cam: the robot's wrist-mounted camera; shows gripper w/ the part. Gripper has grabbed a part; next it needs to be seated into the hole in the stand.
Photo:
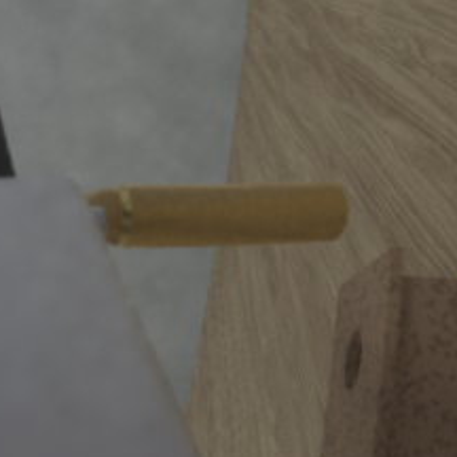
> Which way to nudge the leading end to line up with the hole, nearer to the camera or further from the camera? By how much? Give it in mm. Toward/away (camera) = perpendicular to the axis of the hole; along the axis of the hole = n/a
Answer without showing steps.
nearer, 1.9 mm
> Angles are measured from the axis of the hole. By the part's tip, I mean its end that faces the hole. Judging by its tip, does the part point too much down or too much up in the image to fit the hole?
up
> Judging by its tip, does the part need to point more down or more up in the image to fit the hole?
down
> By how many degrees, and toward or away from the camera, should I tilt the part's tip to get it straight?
20.3 degrees, toward the camera.
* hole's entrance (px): (352, 360)
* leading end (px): (336, 211)
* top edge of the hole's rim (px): (357, 329)
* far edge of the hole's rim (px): (345, 357)
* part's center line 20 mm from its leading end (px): (222, 215)
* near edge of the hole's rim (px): (360, 363)
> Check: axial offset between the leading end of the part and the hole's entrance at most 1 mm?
no
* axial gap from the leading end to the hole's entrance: 5.3 mm
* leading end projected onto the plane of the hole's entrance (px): (367, 214)
